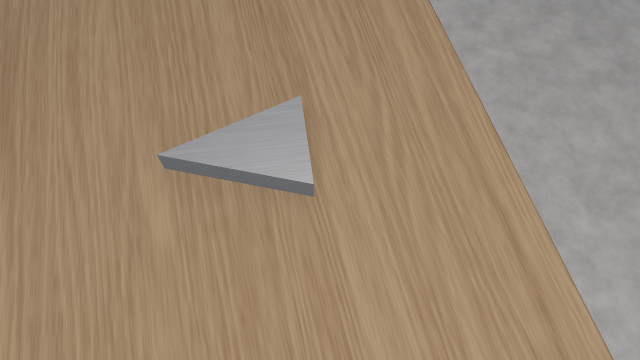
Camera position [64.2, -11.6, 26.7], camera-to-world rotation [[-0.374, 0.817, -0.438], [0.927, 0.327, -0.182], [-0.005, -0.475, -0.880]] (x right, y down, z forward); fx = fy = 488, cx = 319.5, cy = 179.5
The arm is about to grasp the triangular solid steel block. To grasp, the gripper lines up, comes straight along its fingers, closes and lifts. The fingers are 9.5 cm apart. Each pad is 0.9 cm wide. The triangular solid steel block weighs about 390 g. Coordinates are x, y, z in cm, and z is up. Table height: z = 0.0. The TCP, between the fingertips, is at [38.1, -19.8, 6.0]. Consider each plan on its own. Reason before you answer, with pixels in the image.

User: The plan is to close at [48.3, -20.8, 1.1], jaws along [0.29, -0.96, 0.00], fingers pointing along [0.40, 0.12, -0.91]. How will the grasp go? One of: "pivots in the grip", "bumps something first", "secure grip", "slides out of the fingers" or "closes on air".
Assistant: Open fingertips: [208, 114] and [356, 124]
Their height above the table: 1.1 cm
Way in: clear.
The fingers overlap it by 0.8 cm from their tips.
They meet a corner or a slope.
That's too steep for friction to hold.
Answer: slides out of the fingers

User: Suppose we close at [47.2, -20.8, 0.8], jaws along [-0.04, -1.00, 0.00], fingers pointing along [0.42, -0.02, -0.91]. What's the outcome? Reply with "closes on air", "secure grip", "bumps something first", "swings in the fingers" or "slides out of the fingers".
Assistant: Open fingertips: [226, 86] and [356, 134]
Their height above the table: 0.8 cm
Way in: clear.
The fingers overlap it by 1.1 cm from their tips.
They meet a corner or a slope.
That's too steep for friction to hold.
Answer: slides out of the fingers
